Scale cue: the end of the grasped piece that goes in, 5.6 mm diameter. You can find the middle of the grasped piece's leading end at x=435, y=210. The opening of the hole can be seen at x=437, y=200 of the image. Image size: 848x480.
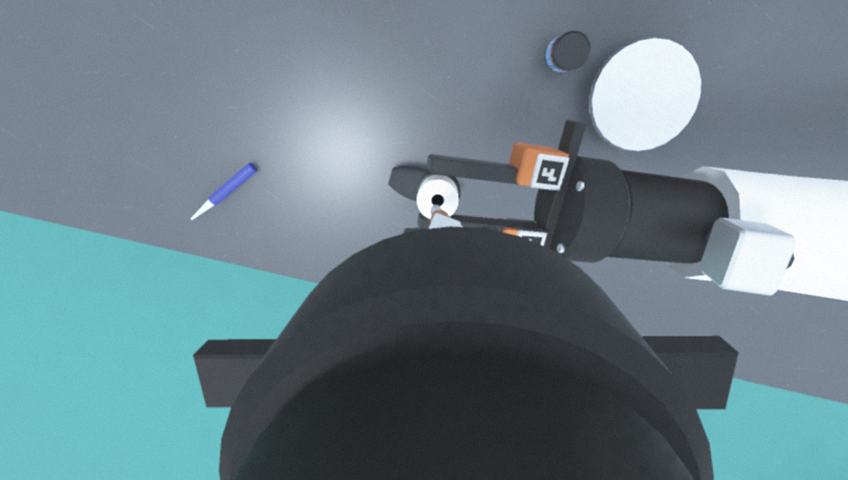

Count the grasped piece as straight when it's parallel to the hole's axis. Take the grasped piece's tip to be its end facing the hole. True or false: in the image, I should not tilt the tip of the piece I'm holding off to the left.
True
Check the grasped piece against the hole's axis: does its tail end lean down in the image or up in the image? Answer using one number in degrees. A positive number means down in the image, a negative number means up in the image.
-0.3
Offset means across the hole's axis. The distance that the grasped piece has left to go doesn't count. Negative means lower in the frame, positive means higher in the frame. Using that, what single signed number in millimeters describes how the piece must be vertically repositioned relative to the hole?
+1.8 mm
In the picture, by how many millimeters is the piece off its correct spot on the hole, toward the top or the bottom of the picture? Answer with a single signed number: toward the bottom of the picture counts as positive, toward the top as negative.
+1.8 mm
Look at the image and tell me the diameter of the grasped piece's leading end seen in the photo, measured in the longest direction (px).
12
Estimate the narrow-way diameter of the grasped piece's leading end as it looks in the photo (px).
12
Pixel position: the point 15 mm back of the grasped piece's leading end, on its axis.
x=440, y=219
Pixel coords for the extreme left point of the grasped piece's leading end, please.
x=429, y=210
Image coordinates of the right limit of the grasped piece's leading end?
x=441, y=210
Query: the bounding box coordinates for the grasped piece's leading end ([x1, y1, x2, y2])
[429, 204, 441, 216]
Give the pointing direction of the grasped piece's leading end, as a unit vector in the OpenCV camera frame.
[-0.10, -0.31, 0.94]
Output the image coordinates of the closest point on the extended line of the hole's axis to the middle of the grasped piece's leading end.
x=436, y=206
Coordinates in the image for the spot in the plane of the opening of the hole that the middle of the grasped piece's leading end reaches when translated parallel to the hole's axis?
x=436, y=204
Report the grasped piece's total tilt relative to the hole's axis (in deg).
9.0
